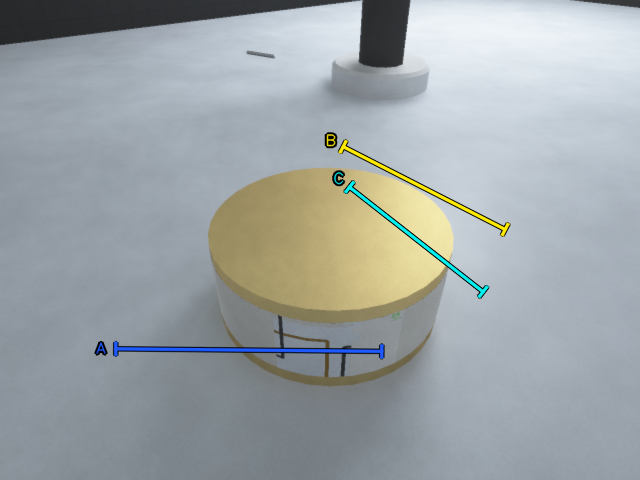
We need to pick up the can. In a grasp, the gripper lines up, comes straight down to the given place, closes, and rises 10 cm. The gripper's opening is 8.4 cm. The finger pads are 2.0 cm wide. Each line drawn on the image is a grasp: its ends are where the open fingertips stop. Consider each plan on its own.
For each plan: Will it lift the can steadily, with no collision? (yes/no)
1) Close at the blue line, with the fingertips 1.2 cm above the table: no
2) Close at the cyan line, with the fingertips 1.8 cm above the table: no
